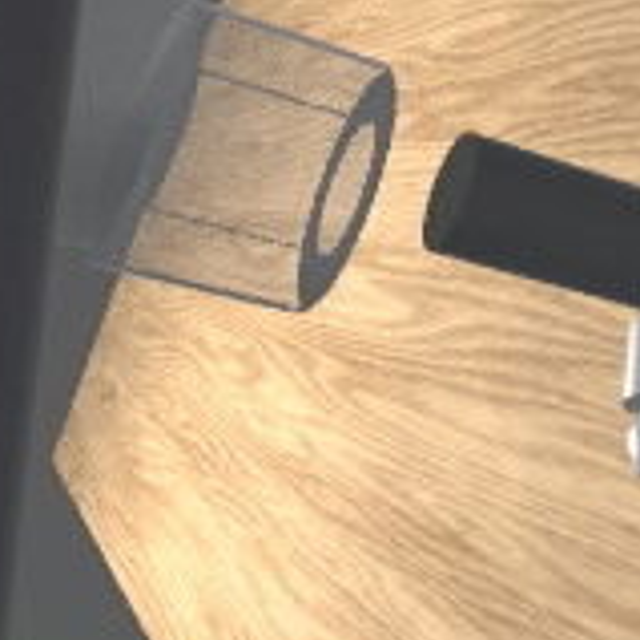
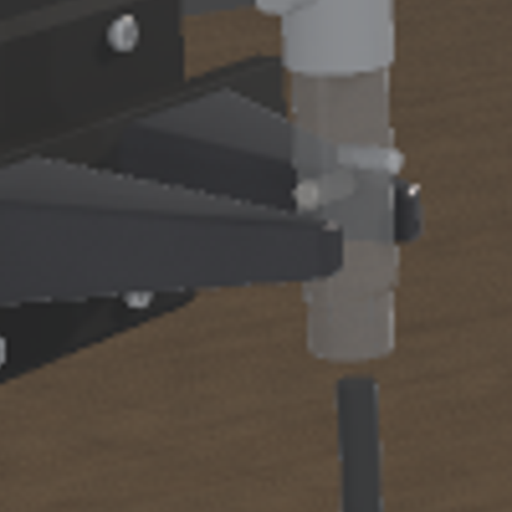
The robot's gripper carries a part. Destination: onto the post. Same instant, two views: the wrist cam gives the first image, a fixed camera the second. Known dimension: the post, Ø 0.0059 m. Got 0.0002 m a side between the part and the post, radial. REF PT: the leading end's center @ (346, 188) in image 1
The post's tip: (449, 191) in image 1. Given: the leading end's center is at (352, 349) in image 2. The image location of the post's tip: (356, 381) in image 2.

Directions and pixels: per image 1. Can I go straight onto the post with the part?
No. Shift the part 1 mm toward the top of the picture. Then push it straight on.
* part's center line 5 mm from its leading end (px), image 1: (231, 154)
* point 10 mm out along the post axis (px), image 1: (227, 124)
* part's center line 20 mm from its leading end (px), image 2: (346, 215)
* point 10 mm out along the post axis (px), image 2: (353, 314)
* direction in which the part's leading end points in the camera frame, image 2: [0.01, 0.98, 0.21]
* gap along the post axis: 4 mm
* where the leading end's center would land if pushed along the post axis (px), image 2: (354, 379)
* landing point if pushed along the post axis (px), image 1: (439, 215)
